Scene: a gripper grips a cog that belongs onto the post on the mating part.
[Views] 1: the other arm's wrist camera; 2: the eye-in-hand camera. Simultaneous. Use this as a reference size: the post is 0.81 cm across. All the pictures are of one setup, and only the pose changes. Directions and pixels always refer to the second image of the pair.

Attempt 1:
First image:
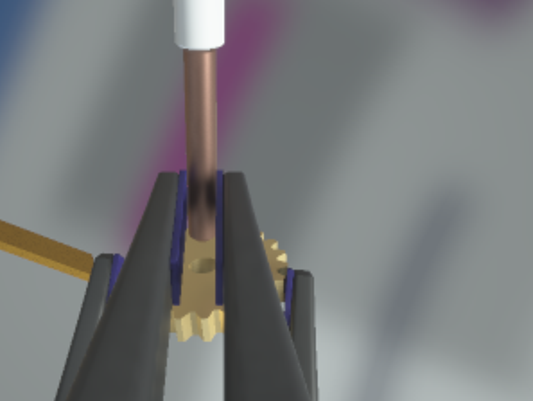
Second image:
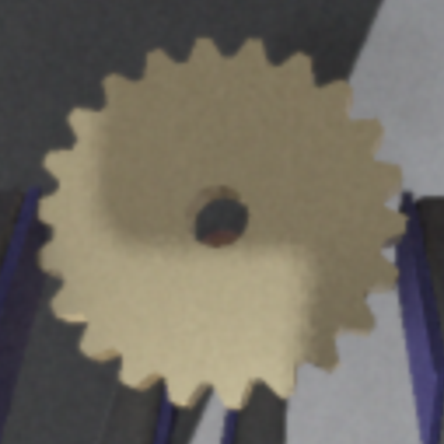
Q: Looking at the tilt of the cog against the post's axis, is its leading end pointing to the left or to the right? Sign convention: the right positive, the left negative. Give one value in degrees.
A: 5

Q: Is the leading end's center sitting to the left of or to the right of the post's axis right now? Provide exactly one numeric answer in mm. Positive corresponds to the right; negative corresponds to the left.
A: 0.4

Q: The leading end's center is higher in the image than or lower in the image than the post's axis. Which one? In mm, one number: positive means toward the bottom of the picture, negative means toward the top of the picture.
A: -2.2

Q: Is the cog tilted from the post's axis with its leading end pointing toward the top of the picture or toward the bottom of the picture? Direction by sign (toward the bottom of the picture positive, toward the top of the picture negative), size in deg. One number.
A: 1
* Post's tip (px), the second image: [223, 256]
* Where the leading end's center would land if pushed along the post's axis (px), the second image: [226, 241]

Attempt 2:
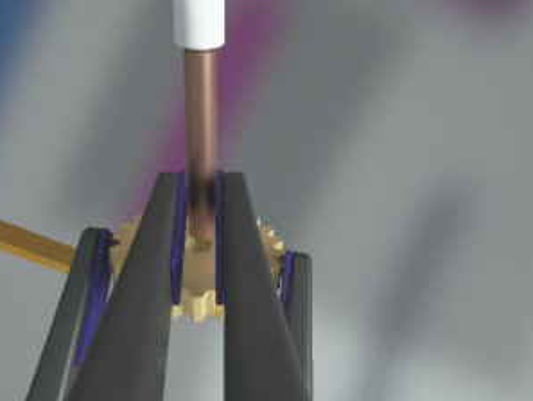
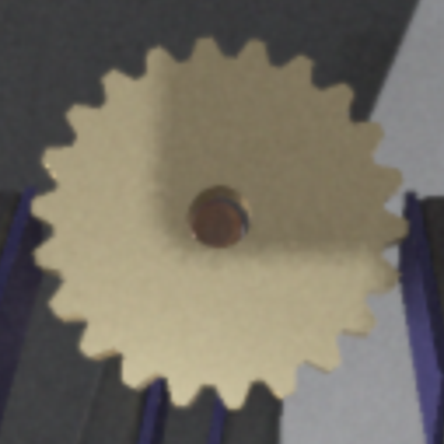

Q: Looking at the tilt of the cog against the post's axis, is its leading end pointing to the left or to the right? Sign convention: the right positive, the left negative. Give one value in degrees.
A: -3

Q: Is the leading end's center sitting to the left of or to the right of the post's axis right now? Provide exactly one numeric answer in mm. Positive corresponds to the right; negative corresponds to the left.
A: 1.4

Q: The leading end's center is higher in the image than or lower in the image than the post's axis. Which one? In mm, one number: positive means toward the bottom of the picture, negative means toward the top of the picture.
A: 0.6

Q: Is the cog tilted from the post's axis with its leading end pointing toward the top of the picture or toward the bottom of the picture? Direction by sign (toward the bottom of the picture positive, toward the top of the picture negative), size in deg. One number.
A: 0
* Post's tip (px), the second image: [212, 226]
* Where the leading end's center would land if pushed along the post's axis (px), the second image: [222, 230]

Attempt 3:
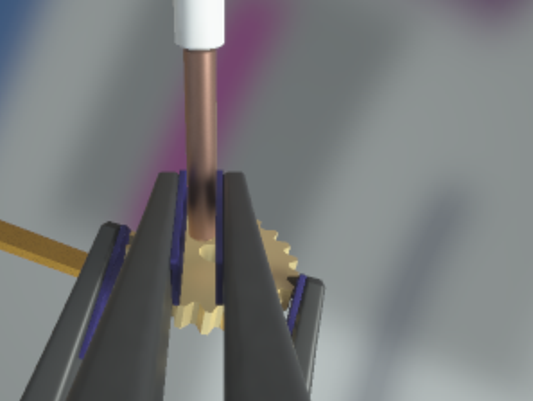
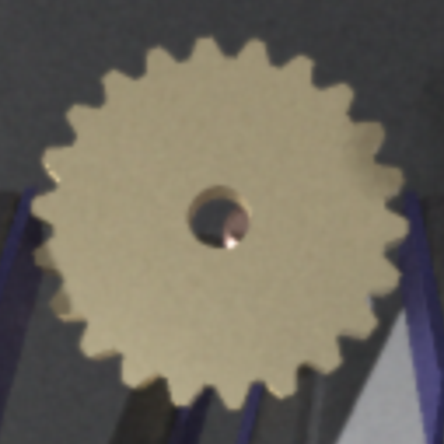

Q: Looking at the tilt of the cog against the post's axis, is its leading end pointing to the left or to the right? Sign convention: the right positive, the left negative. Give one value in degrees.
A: -10

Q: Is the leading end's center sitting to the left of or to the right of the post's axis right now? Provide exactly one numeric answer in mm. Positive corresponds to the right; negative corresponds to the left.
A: -3.2

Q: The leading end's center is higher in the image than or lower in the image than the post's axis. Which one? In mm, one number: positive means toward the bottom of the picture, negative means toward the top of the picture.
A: 0.3

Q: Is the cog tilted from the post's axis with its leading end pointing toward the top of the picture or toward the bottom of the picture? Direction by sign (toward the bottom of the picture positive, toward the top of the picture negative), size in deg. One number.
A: 2
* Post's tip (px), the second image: [250, 229]
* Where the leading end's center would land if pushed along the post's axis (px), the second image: [228, 232]

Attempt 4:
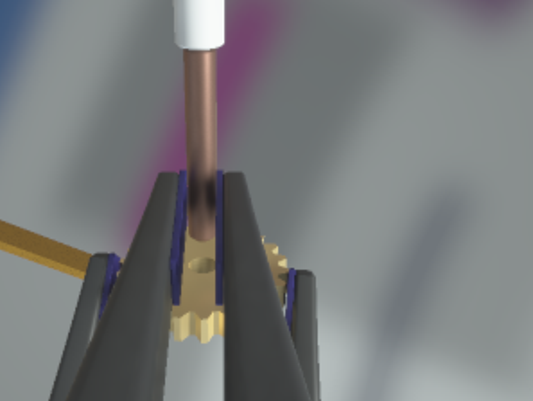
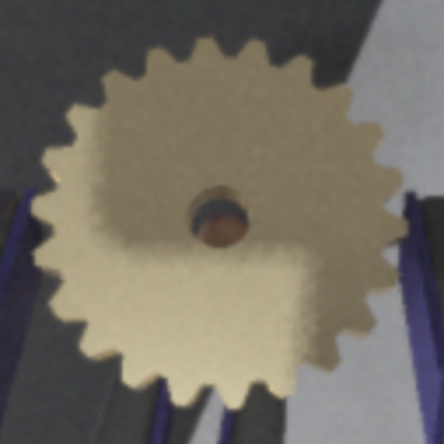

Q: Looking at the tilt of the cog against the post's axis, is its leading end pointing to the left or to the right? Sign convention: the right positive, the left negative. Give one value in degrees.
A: 0

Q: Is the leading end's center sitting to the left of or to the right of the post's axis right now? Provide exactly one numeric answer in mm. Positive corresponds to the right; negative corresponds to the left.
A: 0.0

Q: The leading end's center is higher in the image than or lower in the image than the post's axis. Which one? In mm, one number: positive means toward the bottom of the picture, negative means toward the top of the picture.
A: 0.0

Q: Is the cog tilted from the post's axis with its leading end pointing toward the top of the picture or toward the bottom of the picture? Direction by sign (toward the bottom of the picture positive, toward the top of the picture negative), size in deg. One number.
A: 0
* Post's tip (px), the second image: [223, 239]
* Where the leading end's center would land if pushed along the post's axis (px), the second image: [223, 239]

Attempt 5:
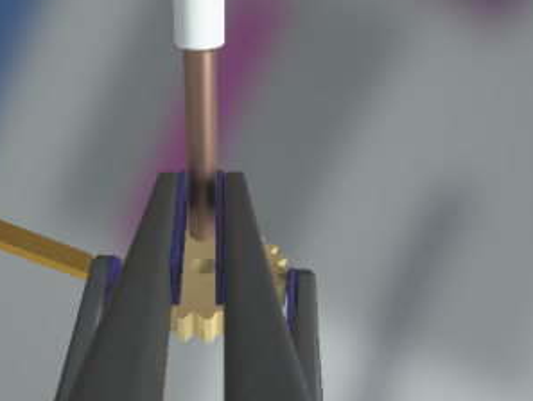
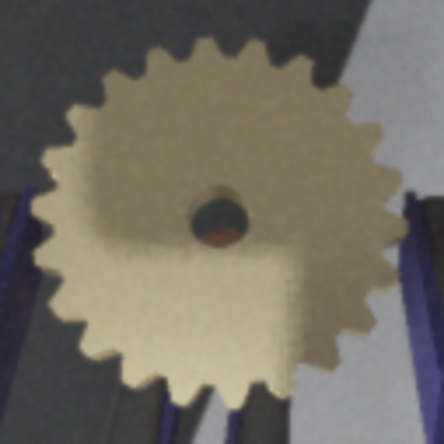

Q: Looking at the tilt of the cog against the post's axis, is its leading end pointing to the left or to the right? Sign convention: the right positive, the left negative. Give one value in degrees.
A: 0

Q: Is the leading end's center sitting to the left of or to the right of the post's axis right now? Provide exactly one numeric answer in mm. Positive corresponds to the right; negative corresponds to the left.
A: 0.0

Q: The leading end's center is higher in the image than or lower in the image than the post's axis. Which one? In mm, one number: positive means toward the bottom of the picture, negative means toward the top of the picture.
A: -1.6

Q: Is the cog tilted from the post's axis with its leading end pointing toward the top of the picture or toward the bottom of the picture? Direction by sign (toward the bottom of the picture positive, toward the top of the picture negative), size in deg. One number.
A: 0
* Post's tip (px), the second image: [223, 252]
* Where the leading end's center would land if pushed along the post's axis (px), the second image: [223, 241]

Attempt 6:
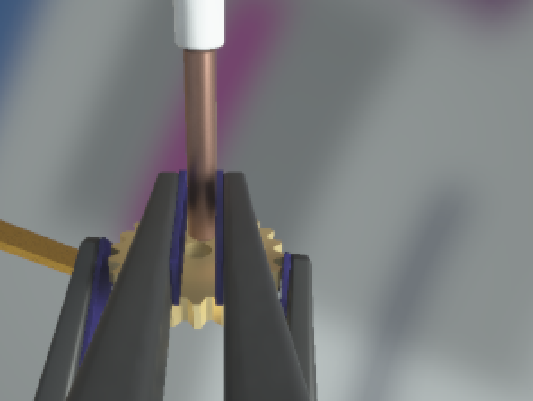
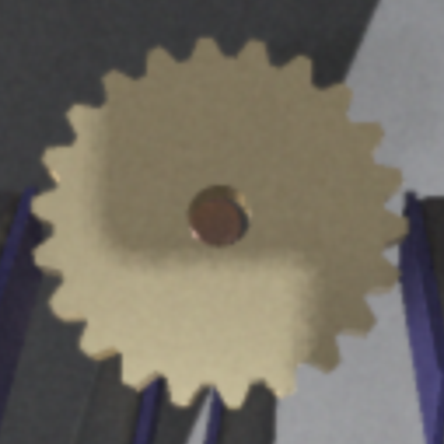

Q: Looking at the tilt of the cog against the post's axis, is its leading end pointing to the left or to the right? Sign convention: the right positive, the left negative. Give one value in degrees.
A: 0

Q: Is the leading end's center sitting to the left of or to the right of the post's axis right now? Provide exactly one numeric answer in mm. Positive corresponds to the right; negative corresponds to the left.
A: 1.5

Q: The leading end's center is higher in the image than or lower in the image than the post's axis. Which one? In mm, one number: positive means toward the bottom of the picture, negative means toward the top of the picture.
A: 1.5

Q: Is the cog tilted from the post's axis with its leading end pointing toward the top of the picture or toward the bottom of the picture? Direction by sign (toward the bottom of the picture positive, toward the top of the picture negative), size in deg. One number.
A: 1
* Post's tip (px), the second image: [211, 222]
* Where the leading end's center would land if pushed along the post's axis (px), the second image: [221, 232]
